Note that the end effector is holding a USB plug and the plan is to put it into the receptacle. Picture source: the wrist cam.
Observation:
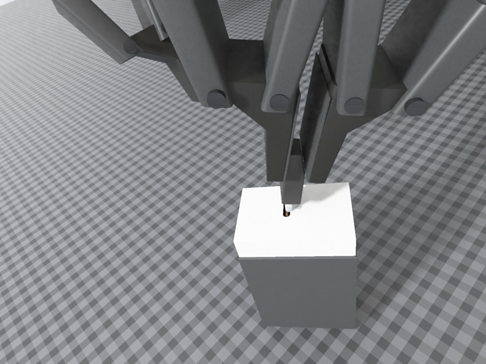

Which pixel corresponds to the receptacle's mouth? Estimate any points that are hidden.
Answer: (286, 208)

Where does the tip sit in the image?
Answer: (288, 203)

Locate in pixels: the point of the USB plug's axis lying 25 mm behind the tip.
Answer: (293, 154)

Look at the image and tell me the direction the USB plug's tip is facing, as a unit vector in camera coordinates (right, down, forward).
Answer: [0.02, 0.69, 0.72]

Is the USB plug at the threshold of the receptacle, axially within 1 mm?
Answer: yes

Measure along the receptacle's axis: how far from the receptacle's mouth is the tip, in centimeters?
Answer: 0.05 cm

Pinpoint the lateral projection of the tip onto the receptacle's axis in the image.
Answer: (286, 207)

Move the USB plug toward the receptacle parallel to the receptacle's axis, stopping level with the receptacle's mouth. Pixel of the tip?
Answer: (288, 204)

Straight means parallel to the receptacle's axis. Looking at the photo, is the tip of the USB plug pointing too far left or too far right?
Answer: It's pointing too far left.

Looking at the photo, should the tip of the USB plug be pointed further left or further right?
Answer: It should be pointed further right.

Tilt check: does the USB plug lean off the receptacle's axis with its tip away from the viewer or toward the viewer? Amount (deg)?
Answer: away, 4°

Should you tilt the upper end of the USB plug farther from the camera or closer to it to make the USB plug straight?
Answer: farther

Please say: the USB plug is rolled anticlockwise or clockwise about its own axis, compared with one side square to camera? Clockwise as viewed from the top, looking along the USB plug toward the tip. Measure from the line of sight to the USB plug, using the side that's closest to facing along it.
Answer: anticlockwise

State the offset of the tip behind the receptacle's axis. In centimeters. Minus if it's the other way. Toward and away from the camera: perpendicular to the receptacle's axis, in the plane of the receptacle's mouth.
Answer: 0.18

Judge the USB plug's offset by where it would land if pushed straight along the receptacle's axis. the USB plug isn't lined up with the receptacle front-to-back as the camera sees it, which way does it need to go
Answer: forward, toward the camera

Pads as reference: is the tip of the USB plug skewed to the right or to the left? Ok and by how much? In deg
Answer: right, 4°

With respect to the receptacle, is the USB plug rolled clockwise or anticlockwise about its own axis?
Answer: anticlockwise

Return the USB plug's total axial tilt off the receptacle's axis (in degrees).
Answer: 11°
